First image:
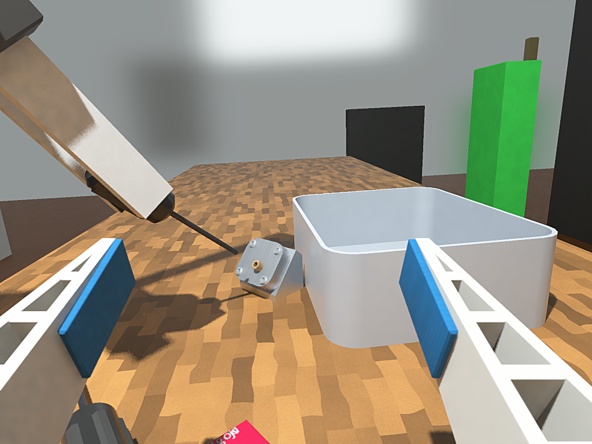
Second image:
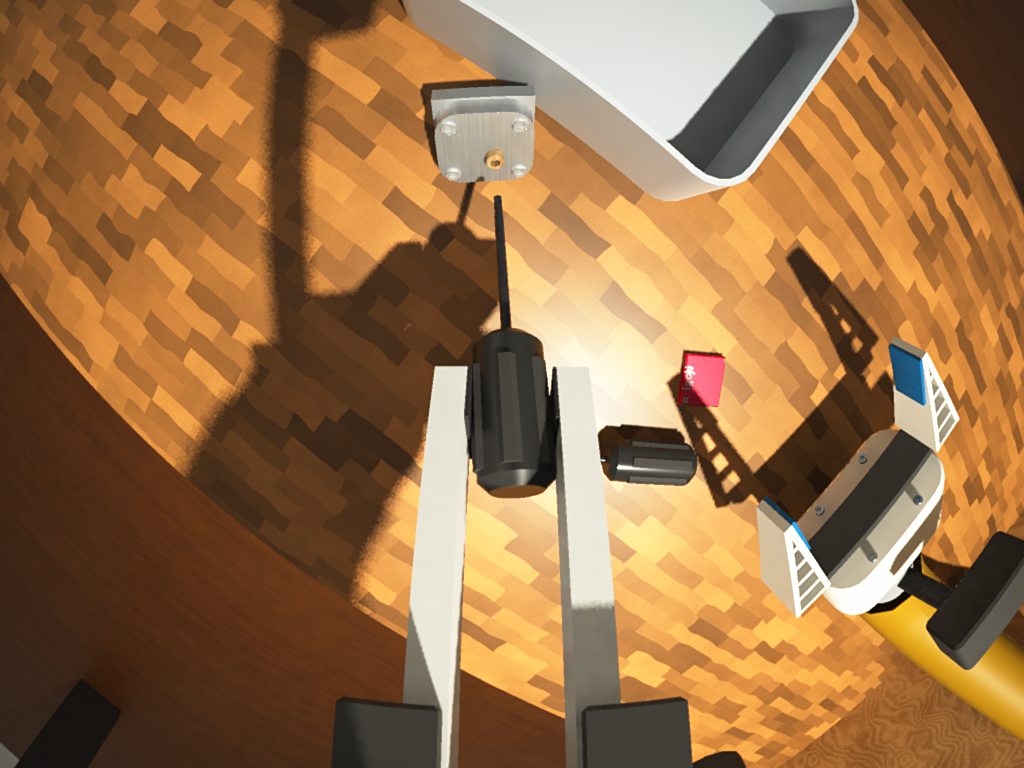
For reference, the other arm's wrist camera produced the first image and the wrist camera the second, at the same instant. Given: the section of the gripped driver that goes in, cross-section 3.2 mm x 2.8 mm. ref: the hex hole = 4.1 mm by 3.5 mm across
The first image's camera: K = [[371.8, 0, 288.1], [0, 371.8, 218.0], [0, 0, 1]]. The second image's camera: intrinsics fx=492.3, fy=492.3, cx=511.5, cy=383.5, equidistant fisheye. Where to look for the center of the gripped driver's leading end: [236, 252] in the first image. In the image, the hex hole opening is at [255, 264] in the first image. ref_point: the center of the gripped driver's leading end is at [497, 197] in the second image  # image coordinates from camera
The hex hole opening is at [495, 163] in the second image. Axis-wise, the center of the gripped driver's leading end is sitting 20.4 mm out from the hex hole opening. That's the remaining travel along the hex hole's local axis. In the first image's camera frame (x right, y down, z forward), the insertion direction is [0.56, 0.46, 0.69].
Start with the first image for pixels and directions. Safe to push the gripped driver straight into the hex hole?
Yes. It's lined up and straight, so push it straight in.
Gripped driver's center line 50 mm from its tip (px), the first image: [180, 218]
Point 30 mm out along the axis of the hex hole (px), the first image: [227, 247]
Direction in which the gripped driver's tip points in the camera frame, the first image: [0.56, 0.46, 0.69]
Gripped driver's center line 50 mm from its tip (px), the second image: [505, 310]
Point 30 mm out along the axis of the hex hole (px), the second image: [498, 215]
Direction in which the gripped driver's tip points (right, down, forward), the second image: [-0.06, -0.90, 0.44]
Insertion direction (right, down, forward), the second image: [-0.06, -0.90, 0.44]
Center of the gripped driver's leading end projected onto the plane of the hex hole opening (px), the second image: [495, 163]
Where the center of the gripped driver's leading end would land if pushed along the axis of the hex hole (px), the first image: [255, 264]
